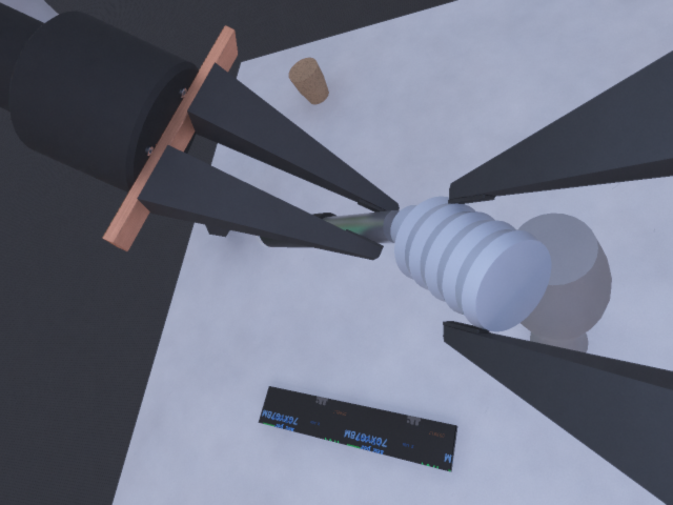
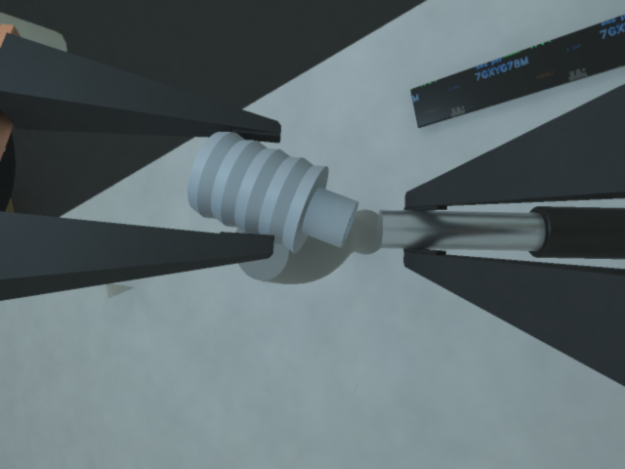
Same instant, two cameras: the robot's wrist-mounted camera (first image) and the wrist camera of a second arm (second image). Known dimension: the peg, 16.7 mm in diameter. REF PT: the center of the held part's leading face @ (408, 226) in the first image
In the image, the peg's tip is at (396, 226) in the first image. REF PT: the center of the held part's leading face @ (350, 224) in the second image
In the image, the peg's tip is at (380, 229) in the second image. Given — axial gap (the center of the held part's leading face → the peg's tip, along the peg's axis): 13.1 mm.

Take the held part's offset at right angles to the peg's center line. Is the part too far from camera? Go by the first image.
No
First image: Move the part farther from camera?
Yes
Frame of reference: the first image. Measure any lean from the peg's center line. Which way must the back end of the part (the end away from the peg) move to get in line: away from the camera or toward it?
Away from the camera
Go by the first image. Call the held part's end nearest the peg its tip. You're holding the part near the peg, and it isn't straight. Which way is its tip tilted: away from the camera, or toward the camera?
away
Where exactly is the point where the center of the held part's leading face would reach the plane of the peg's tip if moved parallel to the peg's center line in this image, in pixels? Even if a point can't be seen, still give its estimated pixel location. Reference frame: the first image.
(391, 227)
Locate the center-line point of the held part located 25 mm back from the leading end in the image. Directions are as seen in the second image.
(296, 204)
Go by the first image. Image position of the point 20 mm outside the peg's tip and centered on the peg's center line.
(423, 225)
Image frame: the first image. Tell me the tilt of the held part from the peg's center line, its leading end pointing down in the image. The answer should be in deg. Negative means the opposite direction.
-21
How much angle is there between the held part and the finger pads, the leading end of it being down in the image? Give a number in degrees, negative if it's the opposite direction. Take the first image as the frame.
-21
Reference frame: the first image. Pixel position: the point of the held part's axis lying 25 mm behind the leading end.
(442, 245)
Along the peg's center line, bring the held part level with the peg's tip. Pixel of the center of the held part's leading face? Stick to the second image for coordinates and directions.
(380, 225)
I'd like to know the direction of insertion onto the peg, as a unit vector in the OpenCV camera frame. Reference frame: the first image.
[-0.54, -0.01, 0.84]
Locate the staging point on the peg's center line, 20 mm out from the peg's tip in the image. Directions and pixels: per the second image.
(333, 228)
